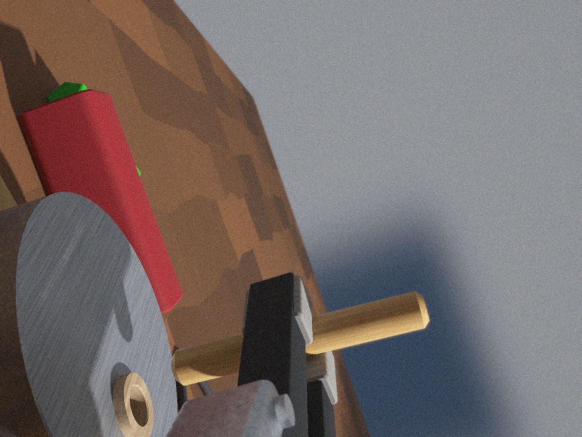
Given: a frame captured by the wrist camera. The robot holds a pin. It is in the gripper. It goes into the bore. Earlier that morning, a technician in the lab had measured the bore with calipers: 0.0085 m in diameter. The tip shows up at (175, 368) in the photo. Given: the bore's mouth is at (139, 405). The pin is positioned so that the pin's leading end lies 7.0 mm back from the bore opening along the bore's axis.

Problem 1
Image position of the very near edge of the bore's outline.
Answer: (131, 407)
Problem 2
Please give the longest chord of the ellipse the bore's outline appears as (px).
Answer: 41 px
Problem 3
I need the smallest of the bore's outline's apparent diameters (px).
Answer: 16 px
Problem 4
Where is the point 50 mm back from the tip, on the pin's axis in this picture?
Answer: (392, 316)
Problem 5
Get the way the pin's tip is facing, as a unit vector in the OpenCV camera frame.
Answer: [-0.96, 0.25, 0.11]
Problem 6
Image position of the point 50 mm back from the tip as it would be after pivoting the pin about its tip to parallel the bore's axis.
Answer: (390, 309)
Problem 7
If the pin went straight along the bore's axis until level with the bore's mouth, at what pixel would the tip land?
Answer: (146, 376)
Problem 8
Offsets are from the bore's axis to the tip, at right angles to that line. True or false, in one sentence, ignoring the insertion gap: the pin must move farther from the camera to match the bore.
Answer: False, it must not move farther from the camera.
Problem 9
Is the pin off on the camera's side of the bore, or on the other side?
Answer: the other side
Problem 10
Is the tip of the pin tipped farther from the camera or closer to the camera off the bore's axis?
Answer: Closer
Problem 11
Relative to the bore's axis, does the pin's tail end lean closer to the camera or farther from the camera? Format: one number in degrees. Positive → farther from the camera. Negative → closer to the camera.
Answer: 2.1
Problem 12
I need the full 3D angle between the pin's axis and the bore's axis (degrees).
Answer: 2.7°
